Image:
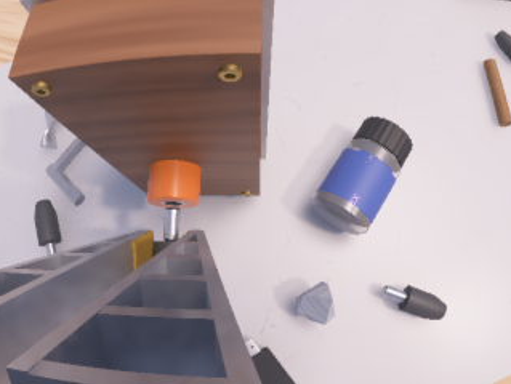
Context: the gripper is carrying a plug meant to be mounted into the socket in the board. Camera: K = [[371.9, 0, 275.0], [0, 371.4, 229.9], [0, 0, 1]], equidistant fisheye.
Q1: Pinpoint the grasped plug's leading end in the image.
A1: (173, 207)

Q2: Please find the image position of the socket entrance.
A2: (173, 203)

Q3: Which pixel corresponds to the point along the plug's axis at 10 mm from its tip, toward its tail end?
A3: (171, 238)

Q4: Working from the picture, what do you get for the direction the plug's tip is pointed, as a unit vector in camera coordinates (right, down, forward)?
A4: [0.05, -1.00, 0.03]

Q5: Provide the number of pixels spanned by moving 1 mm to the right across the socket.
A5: 3.0

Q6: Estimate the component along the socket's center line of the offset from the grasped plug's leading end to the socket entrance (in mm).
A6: 1.4 mm

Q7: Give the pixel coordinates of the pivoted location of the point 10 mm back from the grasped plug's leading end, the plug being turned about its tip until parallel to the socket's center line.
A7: (171, 238)

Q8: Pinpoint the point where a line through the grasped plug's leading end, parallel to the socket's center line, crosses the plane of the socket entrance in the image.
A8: (173, 203)
